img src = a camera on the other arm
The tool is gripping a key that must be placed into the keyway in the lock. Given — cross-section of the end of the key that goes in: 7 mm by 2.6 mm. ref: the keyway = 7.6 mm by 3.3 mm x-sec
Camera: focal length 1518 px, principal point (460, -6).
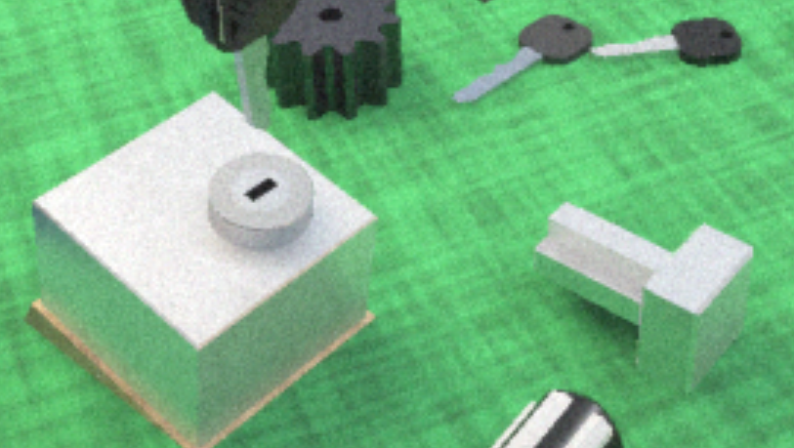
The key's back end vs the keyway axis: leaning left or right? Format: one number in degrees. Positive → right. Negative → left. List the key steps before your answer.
Tip at (263, 125)
20 mm back along its center line: (251, 56)
If it were straight, that would be at (266, 56)
The difference has a component of 14.2 px left
At about 4.93 px/mm, that's 14.2 / 4.93 = 2.9 mm
Its back end leans asin(2.9 / 20) = 8° that way, so its tip points right
Final answer: -8
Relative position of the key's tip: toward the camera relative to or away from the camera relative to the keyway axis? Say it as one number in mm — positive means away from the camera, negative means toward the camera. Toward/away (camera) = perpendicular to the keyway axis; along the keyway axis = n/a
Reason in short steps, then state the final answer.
Tip at (263, 125), keyway at (261, 189)
Gap along the axis ≈ 20.1 mm
Pushed straight in, it lands at (260, 190)
Its miss has a component of 0.6 px toward the camera
Scale that way ≈ 3.34 px/mm
Offset = 0.6 / 3.34 = 0.2 mm
Final answer: -0.2
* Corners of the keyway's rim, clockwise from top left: (243, 194), (268, 177), (279, 184), (253, 202)
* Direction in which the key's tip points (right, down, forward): [0.03, 0.76, 0.65]
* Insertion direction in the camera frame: [-0.11, 0.77, 0.63]
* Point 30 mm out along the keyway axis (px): (265, 91)
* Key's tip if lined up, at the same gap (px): (264, 125)
